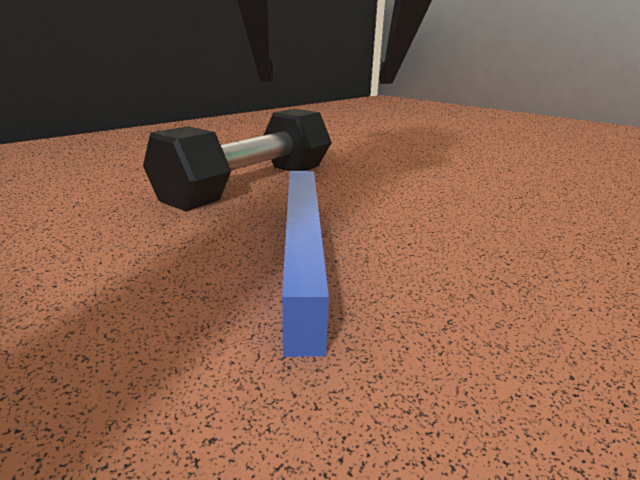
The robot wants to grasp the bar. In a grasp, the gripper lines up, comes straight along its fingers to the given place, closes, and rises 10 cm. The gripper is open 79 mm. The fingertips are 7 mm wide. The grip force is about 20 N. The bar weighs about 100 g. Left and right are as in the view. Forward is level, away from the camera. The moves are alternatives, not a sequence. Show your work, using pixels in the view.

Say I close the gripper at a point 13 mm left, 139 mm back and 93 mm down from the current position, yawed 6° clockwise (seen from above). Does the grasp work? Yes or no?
Open fingertips: (226, 285) and (372, 289)
Their height above the table: 6 mm
Way in: clear.
The fingers overlap it by 30 mm from their tips.
Width at the pads: 19 mm
Once gripped, the pads press on it head-on.
Weight: about 100 g
Center of mass: (302, 237)
The pads can hold that.
Answer: Yes

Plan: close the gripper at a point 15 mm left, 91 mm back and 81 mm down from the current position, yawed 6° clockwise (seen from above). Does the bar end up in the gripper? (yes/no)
Open fingertips: (237, 228) and (363, 231)
Their height above the table: 19 mm
Way in: clear.
The fingers overlap it by 16 mm from their tips.
Width at the pads: 19 mm
Once gripped, the pads press on it head-on.
Weight: about 100 g
Center of mass: (302, 237)
The pads can hold that.
Answer: yes
